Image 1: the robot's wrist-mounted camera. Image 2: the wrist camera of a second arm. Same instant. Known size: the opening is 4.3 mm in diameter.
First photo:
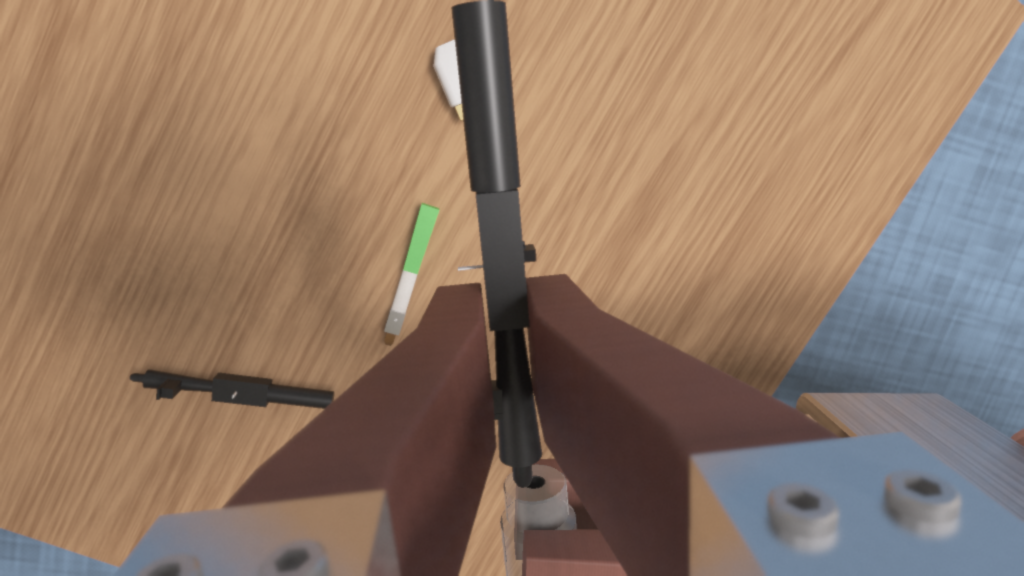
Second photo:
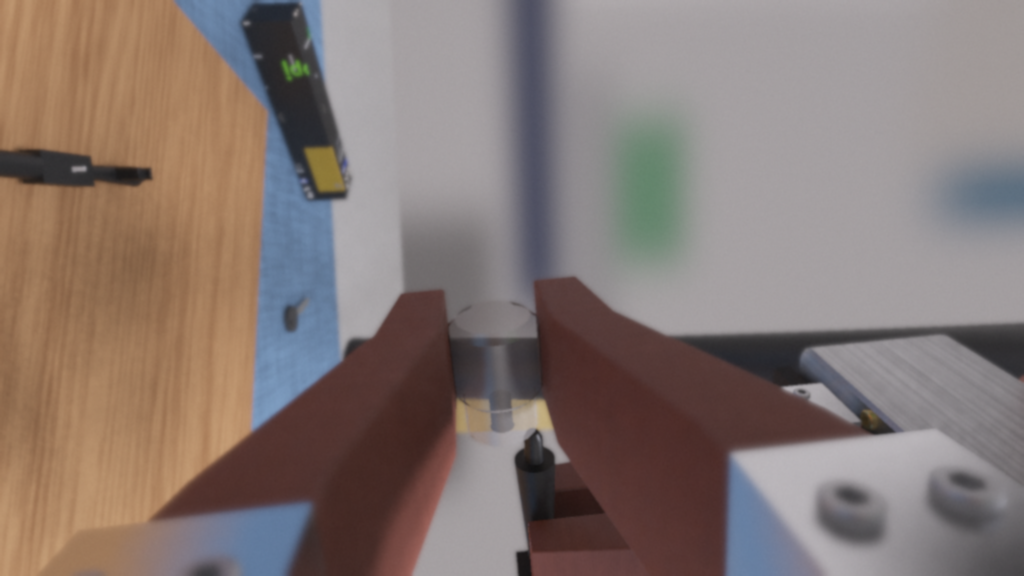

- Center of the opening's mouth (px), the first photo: (534, 482)
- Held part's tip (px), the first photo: (523, 483)
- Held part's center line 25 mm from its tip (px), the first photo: (512, 372)
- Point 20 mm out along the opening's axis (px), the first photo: (527, 399)
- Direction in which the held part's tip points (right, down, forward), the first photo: [0.09, 0.95, 0.29]
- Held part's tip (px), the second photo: (532, 431)
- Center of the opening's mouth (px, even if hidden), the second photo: (502, 425)
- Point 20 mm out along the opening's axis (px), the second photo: (509, 503)
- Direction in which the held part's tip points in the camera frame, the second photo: [-0.07, -0.92, -0.40]
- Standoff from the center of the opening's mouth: 4.2 mm
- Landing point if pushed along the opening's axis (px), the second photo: (531, 414)
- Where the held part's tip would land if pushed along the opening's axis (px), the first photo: (525, 501)
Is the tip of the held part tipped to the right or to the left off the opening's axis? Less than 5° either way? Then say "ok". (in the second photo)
ok
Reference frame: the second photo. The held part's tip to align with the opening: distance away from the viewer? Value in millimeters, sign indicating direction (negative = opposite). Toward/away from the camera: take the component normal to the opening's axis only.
-2.9
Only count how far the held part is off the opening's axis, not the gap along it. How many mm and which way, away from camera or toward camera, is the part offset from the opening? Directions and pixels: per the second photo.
2.9 mm away from the camera.
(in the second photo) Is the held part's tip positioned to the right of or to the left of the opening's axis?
Right
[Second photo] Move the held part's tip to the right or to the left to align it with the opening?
Left
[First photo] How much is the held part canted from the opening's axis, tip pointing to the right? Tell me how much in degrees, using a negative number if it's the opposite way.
0
